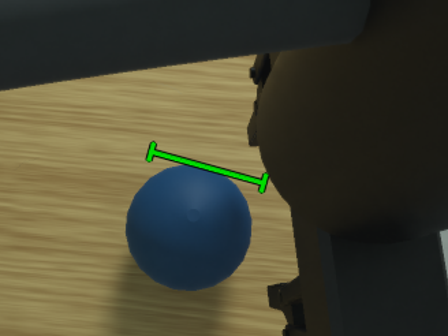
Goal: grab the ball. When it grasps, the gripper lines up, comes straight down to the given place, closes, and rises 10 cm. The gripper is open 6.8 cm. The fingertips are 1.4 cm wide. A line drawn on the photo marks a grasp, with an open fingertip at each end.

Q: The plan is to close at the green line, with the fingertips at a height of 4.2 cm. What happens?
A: It slips out as the fingers close.
